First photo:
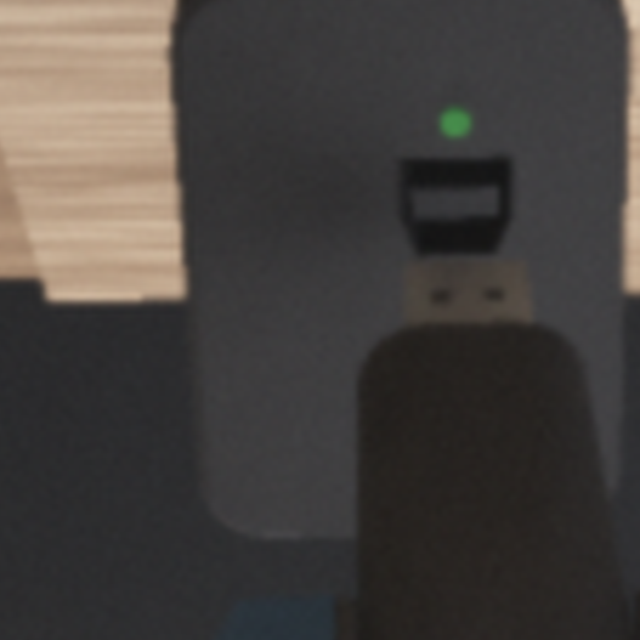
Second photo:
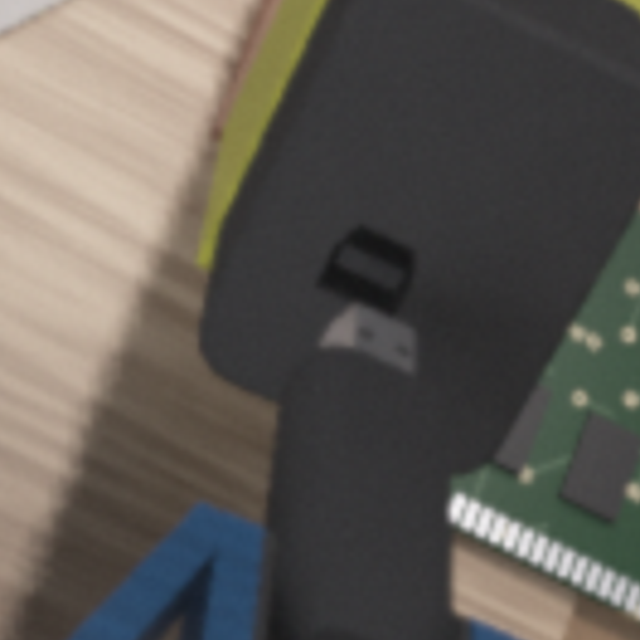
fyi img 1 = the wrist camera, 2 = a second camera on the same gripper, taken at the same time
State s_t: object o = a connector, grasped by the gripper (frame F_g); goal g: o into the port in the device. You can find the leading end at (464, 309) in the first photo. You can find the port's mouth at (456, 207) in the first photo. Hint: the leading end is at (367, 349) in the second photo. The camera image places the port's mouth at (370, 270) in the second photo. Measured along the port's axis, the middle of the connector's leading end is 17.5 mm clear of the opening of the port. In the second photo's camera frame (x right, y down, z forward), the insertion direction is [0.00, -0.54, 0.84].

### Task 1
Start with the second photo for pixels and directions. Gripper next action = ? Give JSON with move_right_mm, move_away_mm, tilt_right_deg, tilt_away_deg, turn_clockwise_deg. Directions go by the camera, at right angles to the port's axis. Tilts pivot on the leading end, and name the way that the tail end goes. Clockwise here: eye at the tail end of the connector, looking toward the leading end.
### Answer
{"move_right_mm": 0.0, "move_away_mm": 0.0, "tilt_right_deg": 0, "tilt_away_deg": 0, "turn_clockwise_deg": 0}
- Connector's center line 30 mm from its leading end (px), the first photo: (484, 535)
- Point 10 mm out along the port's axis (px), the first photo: (461, 263)
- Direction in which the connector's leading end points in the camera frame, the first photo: [0.00, -0.51, 0.86]
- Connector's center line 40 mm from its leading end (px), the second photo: (356, 581)
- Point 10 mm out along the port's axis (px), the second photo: (368, 314)
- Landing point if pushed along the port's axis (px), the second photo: (370, 271)
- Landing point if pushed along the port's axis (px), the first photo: (455, 207)
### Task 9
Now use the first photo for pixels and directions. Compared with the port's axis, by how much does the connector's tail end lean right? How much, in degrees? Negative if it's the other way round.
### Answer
0
